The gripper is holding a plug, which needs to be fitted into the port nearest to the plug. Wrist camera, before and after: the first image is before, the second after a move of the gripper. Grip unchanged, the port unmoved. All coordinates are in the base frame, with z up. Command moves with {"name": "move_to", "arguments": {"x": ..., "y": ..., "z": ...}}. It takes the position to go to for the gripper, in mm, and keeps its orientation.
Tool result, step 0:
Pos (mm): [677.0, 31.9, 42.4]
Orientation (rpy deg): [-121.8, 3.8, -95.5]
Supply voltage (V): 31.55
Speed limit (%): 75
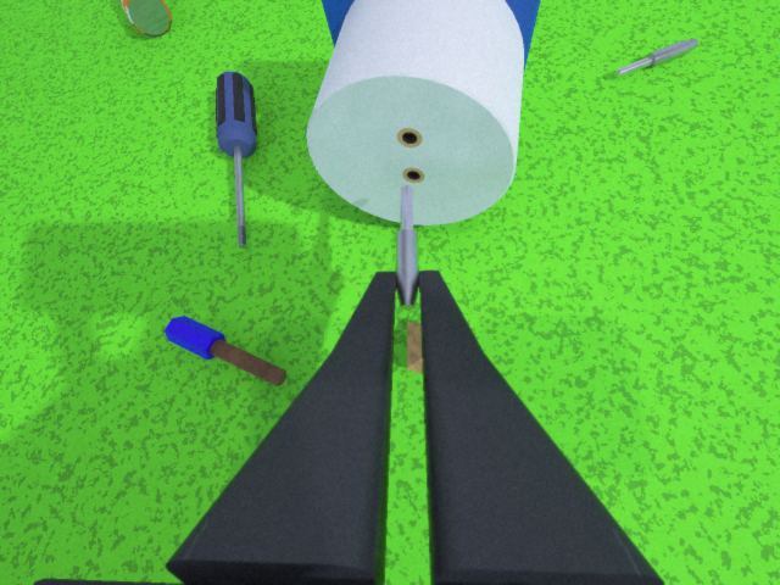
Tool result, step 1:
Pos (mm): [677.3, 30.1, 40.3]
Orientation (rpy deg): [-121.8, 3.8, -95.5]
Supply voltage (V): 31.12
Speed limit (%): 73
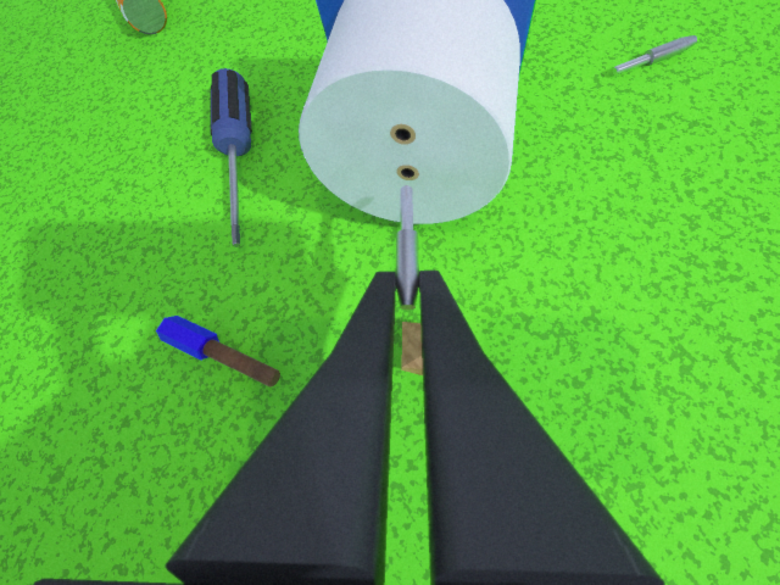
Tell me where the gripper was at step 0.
[677.0, 31.9, 42.4]
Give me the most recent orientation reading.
[-121.8, 3.8, -95.5]
